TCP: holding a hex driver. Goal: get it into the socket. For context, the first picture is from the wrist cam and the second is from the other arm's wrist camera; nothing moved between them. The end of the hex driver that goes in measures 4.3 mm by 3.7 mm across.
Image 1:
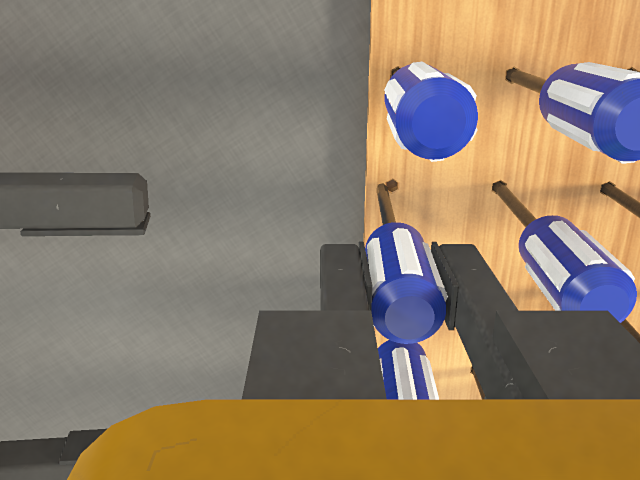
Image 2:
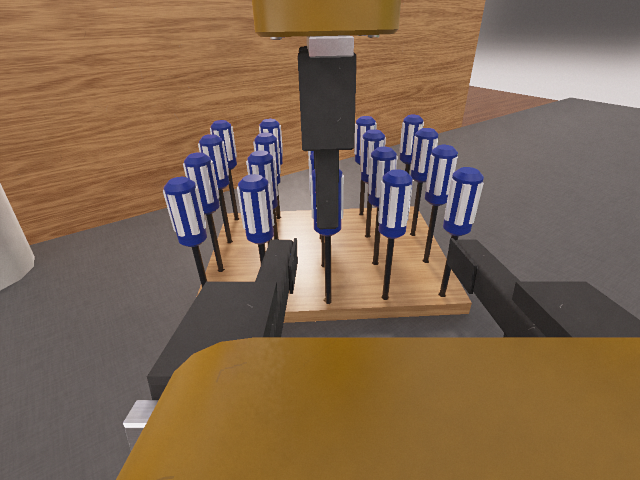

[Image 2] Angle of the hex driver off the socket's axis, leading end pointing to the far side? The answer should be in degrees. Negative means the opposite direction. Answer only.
0
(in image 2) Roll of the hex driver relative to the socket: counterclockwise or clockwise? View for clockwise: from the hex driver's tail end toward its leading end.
clockwise
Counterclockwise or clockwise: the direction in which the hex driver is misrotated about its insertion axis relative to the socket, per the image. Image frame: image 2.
clockwise
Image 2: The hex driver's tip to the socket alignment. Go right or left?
left
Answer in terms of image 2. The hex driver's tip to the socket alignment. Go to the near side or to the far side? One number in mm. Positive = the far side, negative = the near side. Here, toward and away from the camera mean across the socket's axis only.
4.0
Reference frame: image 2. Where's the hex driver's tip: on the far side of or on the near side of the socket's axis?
near side
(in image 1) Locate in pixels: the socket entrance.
(392, 186)
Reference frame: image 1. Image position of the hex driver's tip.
(381, 188)
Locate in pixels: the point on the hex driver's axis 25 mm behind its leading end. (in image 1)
(386, 209)
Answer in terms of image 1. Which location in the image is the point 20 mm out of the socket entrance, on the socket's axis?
(396, 202)
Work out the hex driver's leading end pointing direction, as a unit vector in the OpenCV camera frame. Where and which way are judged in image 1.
[0.04, -0.37, 0.93]
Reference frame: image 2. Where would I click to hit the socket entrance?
(327, 299)
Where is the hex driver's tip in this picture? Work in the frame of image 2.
(328, 302)
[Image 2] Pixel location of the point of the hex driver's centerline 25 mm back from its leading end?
(328, 274)
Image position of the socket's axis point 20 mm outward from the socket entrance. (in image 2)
(327, 277)
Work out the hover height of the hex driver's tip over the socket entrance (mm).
1.3
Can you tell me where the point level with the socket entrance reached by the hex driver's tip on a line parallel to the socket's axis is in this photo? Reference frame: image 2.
(328, 303)
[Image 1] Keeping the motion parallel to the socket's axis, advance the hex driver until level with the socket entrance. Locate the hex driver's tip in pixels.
(381, 187)
